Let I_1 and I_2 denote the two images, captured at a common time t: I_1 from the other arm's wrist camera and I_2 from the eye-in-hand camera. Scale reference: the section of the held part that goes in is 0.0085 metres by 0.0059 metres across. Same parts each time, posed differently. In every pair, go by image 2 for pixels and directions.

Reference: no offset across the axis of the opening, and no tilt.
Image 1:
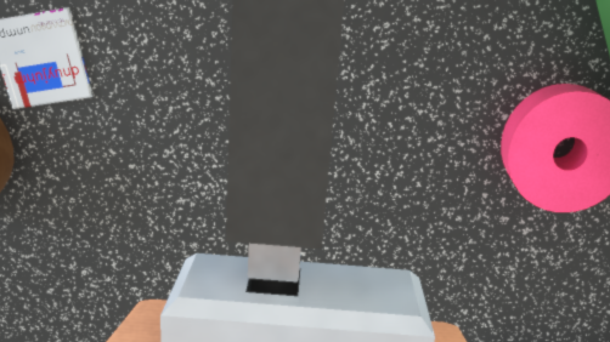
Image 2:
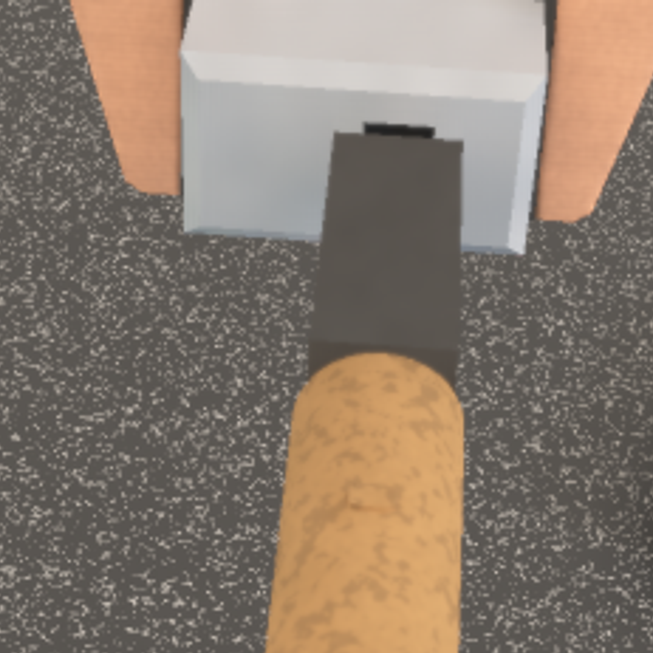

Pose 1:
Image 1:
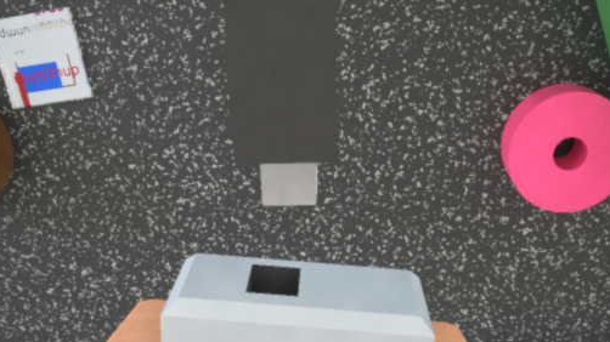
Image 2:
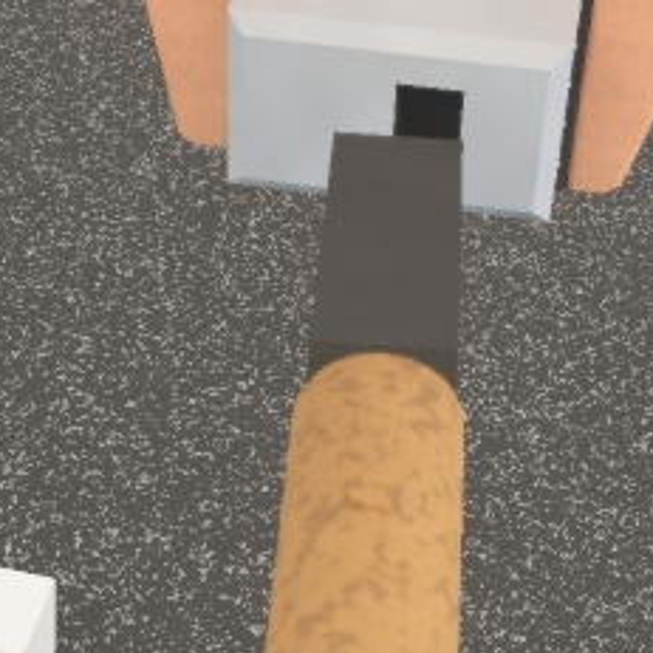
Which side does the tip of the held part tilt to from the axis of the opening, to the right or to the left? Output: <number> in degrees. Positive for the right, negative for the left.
-6
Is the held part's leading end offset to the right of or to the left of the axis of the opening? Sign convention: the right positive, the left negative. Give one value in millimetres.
-2
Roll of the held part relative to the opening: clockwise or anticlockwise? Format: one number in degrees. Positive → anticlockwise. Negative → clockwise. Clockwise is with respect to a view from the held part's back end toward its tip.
0
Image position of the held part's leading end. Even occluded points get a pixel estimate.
(395,181)
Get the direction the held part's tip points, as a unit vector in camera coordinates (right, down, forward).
[0.06, -0.73, 0.69]
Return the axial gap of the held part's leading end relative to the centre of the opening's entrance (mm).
11 mm

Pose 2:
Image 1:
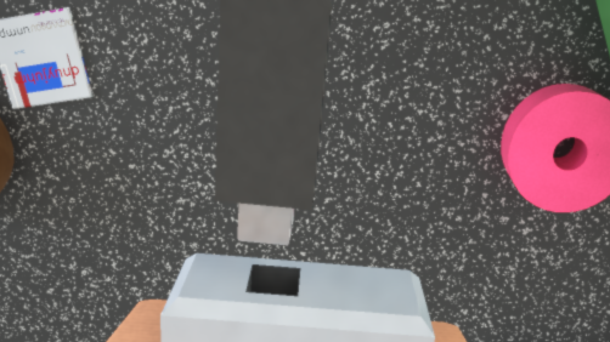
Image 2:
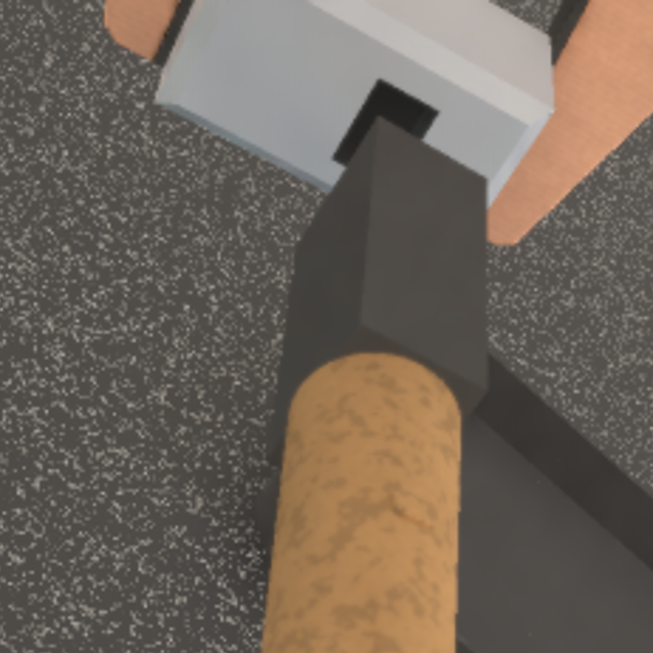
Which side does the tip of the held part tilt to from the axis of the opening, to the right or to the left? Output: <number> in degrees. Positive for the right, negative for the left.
0
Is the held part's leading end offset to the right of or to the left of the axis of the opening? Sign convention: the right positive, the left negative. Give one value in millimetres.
1
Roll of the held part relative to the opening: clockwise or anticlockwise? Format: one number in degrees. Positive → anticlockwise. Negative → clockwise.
-1
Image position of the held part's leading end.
(392,181)
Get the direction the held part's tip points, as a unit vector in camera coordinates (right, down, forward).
[0.06, -0.73, 0.69]
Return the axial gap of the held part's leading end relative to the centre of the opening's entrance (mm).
6 mm

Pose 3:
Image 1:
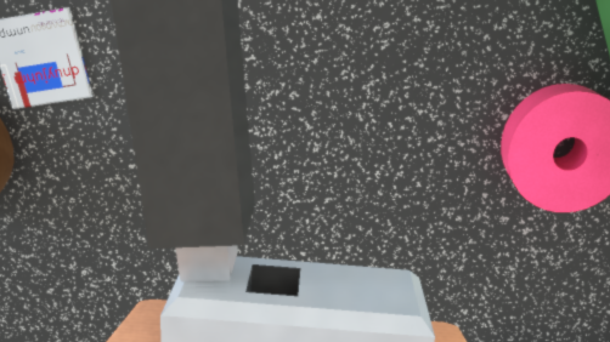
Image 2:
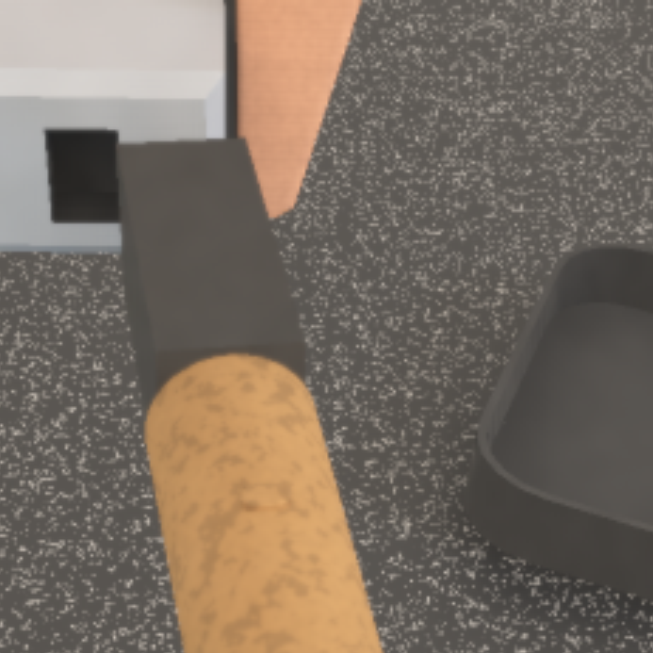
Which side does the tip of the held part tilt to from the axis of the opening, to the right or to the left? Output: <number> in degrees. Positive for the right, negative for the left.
-7
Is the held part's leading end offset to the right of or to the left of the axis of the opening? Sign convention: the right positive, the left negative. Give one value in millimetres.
8
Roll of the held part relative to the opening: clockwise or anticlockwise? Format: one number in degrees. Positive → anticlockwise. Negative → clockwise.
0
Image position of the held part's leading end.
(175,186)
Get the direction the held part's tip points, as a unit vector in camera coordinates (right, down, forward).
[-0.18, -0.71, 0.68]
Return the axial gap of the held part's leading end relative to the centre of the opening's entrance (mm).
1 mm

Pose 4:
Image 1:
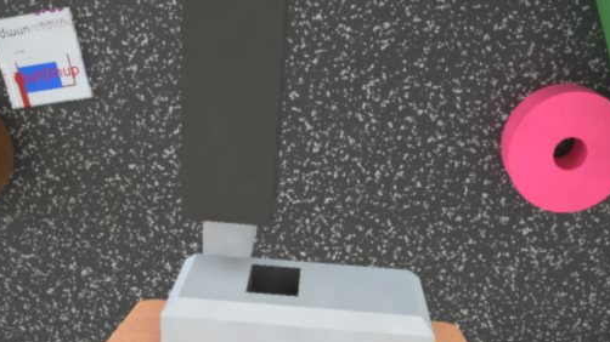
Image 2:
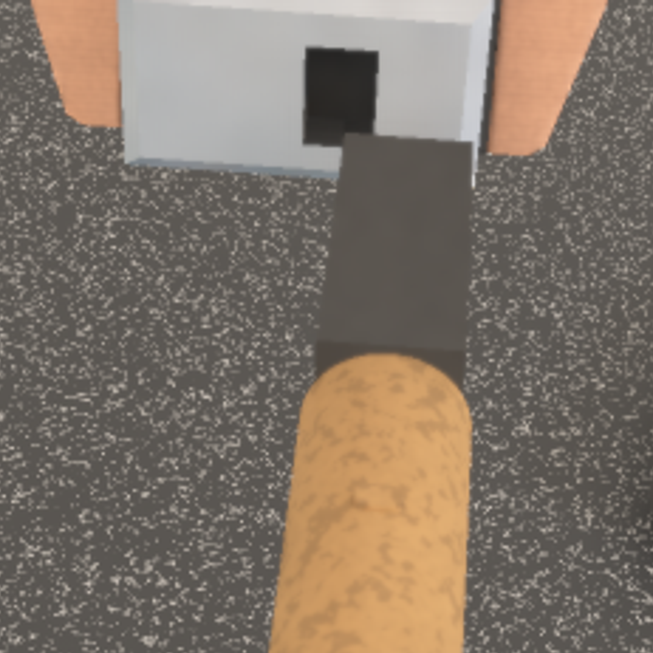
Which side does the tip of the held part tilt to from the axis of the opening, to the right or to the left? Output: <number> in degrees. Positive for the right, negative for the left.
0
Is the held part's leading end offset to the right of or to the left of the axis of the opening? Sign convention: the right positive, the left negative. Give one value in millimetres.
6
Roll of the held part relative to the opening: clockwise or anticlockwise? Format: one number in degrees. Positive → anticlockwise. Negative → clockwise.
0
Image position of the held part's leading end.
(406,182)
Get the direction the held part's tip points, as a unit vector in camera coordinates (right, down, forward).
[0.07, -0.72, 0.69]
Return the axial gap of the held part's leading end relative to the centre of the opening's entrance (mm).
2 mm

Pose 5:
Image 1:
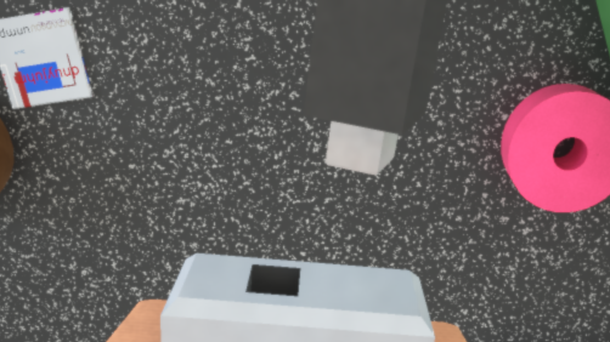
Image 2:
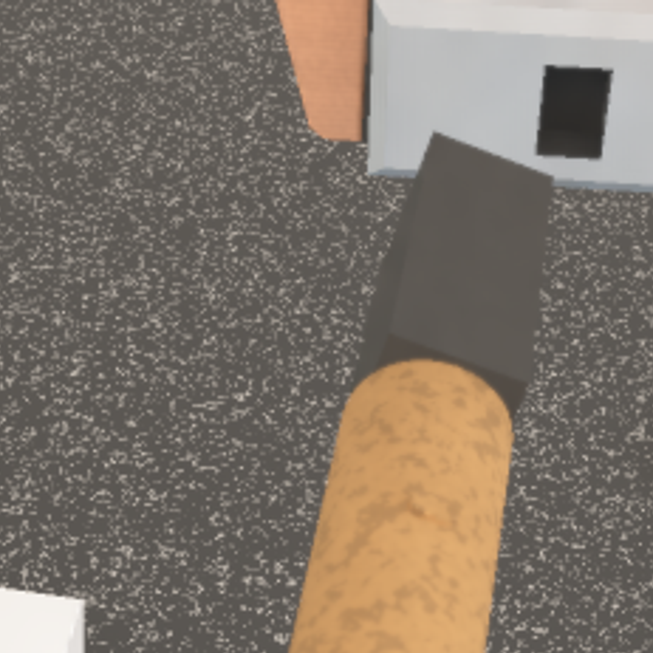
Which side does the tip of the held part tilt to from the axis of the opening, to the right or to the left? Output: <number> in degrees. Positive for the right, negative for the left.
3
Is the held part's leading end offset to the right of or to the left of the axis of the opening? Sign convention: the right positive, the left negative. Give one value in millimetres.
-9
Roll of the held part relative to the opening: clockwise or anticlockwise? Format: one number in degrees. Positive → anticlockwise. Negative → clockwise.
-17
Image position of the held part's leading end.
(469,194)
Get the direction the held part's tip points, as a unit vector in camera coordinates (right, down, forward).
[0.14, -0.71, 0.69]
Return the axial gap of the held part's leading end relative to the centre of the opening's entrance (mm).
15 mm
